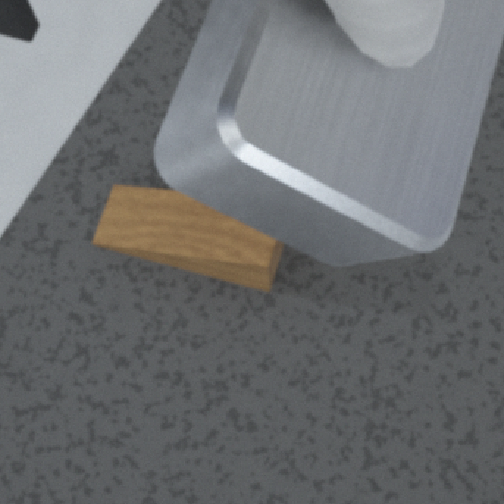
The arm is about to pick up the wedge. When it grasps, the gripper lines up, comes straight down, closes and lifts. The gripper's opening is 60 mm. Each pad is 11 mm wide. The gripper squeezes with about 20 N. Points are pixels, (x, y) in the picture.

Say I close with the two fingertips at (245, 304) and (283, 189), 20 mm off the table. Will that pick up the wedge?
Yes.
